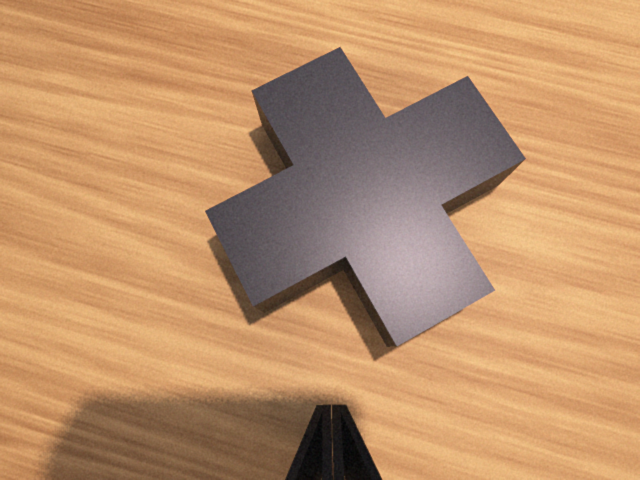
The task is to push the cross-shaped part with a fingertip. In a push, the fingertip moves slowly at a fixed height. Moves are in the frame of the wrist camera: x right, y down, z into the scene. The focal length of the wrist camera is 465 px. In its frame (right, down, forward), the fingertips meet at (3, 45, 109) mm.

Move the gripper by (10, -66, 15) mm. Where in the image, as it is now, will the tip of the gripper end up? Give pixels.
(369, 160)

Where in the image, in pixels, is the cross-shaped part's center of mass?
(363, 197)

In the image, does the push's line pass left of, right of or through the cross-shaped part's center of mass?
Through it

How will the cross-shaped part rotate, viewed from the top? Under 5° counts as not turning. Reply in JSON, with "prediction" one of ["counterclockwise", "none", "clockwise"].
{"prediction": "none"}

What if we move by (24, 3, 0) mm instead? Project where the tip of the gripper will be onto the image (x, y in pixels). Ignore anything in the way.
(432, 446)
